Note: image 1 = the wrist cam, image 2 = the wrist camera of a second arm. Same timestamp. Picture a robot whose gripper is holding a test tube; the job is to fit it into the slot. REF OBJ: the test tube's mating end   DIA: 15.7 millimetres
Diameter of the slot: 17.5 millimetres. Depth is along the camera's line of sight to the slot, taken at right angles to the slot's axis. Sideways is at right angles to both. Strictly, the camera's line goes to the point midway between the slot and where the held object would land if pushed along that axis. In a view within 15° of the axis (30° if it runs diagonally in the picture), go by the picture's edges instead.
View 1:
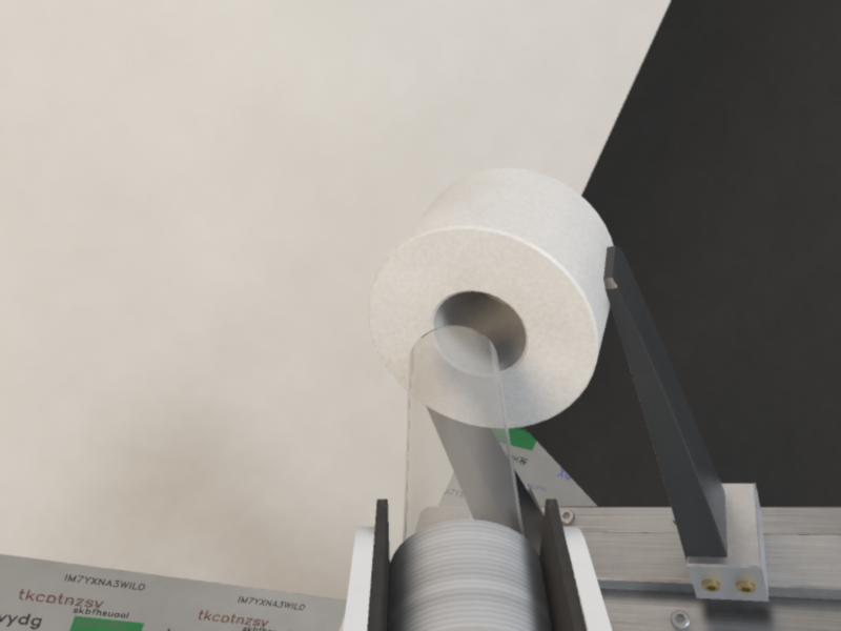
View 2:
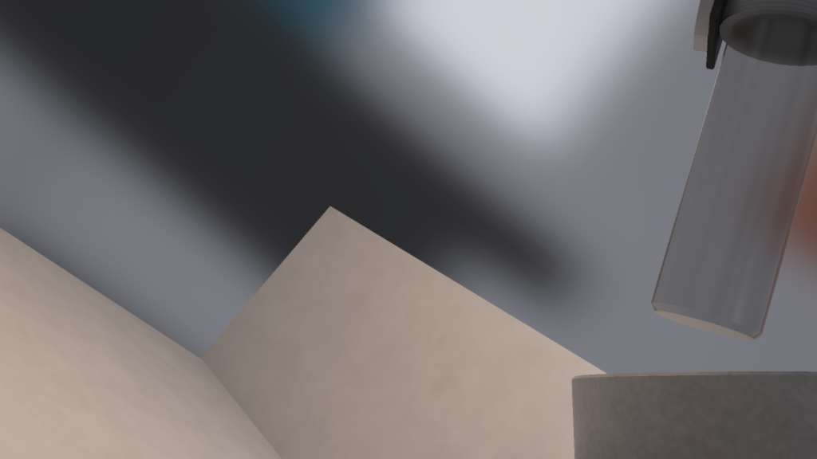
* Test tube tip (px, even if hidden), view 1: (452, 359)
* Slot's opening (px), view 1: (478, 335)
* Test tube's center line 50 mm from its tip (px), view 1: (466, 604)
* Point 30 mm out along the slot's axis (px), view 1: (425, 440)
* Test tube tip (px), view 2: (703, 325)
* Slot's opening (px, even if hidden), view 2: (725, 376)
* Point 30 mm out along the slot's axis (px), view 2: (709, 176)
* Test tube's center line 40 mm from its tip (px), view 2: (774, 71)
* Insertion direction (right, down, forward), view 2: [0.00, 0.98, -0.21]
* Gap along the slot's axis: 7.3 mm
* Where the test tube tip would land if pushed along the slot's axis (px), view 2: (706, 376)
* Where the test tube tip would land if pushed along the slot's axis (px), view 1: (464, 337)

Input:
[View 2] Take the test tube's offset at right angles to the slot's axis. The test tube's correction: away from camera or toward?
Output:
Away from the camera.

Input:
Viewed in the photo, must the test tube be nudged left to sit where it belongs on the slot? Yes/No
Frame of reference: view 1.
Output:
No

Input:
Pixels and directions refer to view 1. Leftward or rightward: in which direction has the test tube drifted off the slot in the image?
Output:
Leftward
